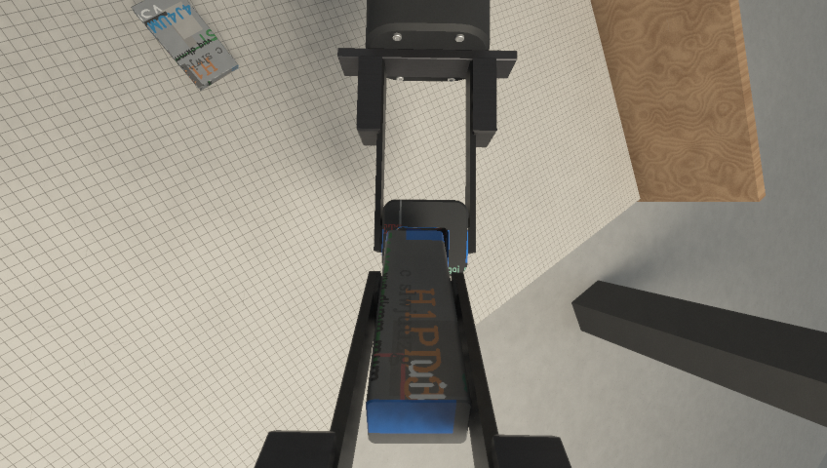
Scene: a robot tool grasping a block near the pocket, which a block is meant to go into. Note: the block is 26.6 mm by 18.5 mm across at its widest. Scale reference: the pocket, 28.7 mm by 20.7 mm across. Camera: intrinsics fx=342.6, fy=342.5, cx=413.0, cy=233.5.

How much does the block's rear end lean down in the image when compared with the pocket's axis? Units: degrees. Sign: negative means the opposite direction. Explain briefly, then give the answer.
Tip at (414, 246)
50 mm back along its center line: (416, 319)
If it were straight, that would be at (415, 249)
The difference has a component of 72.7 px down in the image
At about 2.89 px/mm, that's 72.7 / 2.89 = 25.2 mm
Its rear end leans asin(25.2 / 50) = 30° that way, so its tip points up in the image
=> +30
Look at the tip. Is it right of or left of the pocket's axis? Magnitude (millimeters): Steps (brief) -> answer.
Tip at (414, 246), pocket at (421, 246)
Gap along the axis ≈ 19.4 mm
Pushed straight in, it lands at (414, 246)
Its miss has a component of 7.5 px left
Scale that way ≈ 1.85 px/mm
Offset = 7.5 / 1.85 = 4.1 mm
=> 4.1 mm left
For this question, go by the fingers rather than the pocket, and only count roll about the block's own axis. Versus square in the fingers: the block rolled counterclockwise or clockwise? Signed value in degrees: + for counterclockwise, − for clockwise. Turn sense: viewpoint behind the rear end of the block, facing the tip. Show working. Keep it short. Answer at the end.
Across its tip, its midline runs from (387, 246) to (441, 247)
Square in the fingers, that would run from (387, 246) to (441, 246)
So it's rolled about 1° clockwise
=> -1
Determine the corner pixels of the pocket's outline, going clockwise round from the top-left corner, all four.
(395, 226), (448, 227), (448, 265), (394, 264)
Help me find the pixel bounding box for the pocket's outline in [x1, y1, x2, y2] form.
[394, 226, 448, 265]
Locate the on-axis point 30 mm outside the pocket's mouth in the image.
(423, 247)
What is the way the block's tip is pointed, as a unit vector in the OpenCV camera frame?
[-0.01, -0.49, 0.87]
